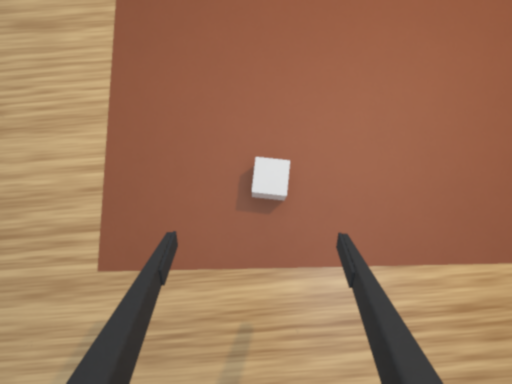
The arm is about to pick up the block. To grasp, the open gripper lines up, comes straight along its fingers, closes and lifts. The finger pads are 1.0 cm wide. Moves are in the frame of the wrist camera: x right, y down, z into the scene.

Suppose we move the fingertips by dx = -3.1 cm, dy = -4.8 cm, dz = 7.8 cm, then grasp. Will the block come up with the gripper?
No.

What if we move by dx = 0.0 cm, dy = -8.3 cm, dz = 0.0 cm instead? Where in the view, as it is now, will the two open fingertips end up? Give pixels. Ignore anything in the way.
[177, 79] and [336, 81]

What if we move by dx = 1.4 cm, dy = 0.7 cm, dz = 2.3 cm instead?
[209, 244] and [350, 245]
